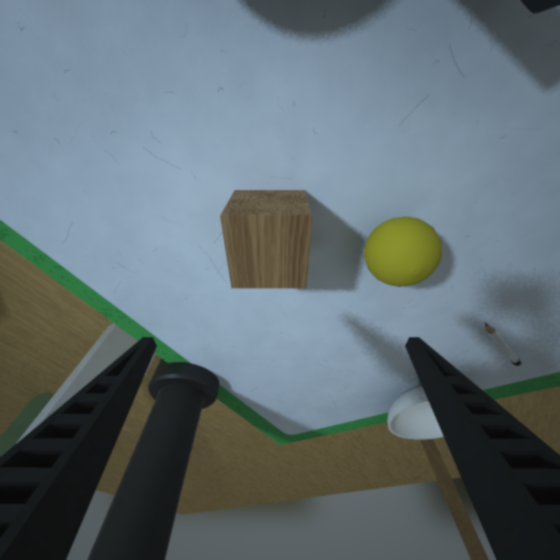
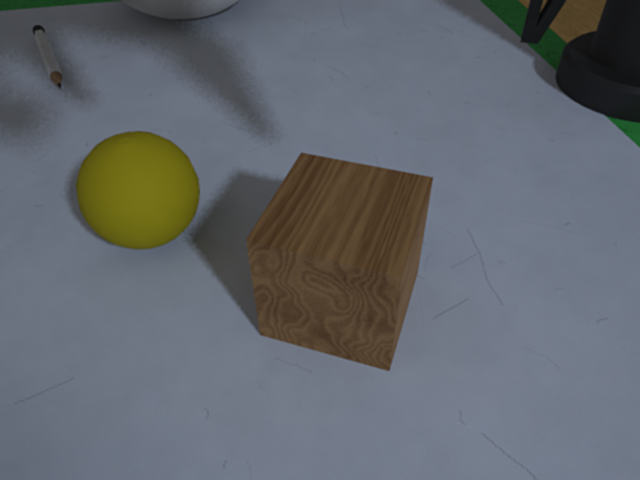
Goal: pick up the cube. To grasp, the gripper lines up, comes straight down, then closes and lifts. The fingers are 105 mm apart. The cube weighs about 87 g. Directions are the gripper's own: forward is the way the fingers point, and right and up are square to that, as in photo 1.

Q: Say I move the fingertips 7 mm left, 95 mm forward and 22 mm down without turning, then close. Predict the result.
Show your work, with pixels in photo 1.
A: Open fingertips: [206, 263] and [337, 263]
Their height above the table: 22 mm
Way in: clear.
The fingers overlap it by 30 mm from their tips.
Width at the pads: 52 mm
Once gripped, the pads press on it head-on.
Weight: about 87 g
Center of mass: [269, 237], 26 mm horizontally from the middle of where it's gripped
The pads can hold that.
Answer: It's held firmly, and lifts cleanly.
